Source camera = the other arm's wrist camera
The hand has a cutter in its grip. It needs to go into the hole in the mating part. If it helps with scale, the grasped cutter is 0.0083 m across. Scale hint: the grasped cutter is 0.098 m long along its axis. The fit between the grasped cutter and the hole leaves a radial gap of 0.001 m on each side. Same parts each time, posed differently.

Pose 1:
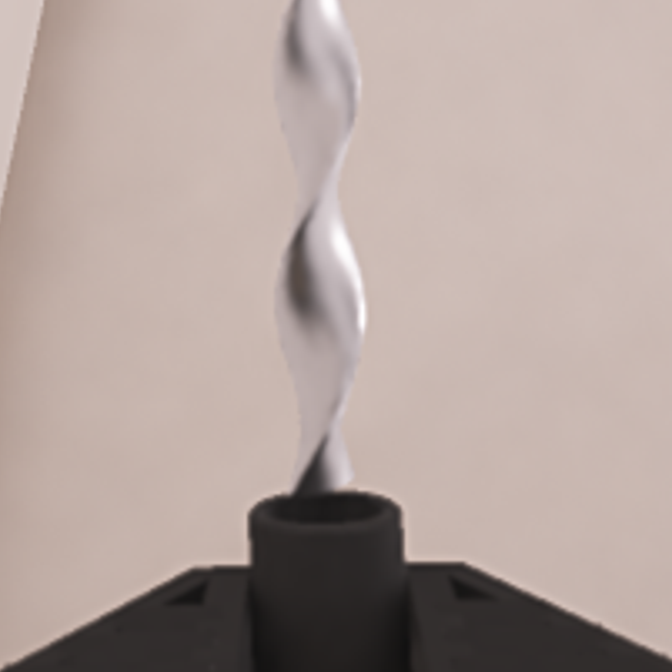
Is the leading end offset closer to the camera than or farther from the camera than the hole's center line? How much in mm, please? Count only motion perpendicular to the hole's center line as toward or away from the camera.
2 mm farther
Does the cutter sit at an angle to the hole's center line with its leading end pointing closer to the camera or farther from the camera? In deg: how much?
6° farther
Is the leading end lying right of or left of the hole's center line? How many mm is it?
0 mm
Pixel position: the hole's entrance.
(324, 507)
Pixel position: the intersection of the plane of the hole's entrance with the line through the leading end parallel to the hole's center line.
(322, 502)

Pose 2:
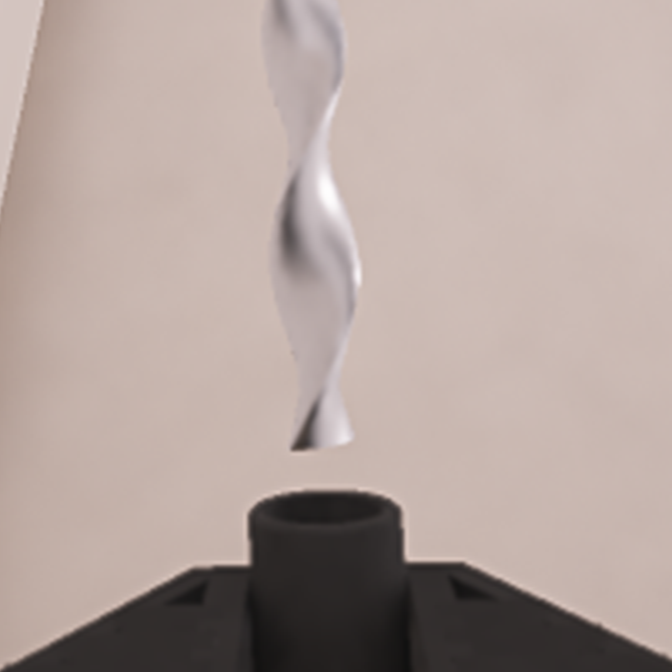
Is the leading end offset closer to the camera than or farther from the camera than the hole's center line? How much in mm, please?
0 mm
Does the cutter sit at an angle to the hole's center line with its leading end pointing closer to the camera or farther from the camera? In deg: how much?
0°
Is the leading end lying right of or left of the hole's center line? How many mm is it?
0 mm
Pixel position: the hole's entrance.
(324, 507)
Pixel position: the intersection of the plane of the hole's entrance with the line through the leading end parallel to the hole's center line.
(324, 507)
